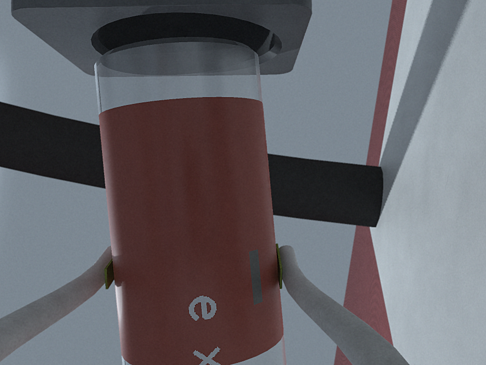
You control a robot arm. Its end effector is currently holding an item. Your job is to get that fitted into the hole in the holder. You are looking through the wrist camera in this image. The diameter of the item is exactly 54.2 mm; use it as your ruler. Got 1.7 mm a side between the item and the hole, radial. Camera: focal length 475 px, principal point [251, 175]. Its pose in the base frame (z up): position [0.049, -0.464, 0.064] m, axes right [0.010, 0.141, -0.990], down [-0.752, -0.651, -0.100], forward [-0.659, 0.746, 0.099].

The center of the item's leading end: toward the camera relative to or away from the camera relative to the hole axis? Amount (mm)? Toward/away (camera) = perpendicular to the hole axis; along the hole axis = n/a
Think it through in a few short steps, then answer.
Leading end at [177, 58], hole at [188, 48]
Gap along the axis ≈ 2.5 mm
Pushed straight in, it lands at [177, 51]
Its miss has a component of 2.9 px away from the camera
Scale that way ≈ 0.93 px/mm
Offset = 2.9 / 0.93 = 3.1 mm
=> away, 3.1 mm
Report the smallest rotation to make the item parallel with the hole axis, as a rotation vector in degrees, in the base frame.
[-3, 3, 4]
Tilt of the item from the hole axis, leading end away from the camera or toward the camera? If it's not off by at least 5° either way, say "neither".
neither
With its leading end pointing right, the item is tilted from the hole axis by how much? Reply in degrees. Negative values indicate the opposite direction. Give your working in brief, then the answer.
Leading end at [177, 58]
50 mm back along its center line: [191, 206]
If it were straight, that would be at [179, 207]
The difference has a component of 12.4 px right
At about 3.02 px/mm, that's 12.4 / 3.02 = 4.1 mm
Its tail end leans asin(4.1 / 50) = 5° that way, so its leading end points left
=> -5
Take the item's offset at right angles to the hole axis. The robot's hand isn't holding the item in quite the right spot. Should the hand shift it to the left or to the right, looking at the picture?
It should shift it to the right.
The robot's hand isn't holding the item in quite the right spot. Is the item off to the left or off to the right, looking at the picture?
It's off to the left.
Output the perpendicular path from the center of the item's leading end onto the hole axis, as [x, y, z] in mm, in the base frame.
[1.9, -1.2, -4.3]
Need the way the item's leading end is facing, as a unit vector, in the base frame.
[0.76, 0.63, 0.19]
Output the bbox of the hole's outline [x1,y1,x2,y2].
[98, 15, 275, 71]
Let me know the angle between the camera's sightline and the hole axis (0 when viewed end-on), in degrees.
72°
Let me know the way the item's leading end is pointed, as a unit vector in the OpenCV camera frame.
[-0.09, -1.00, -0.01]
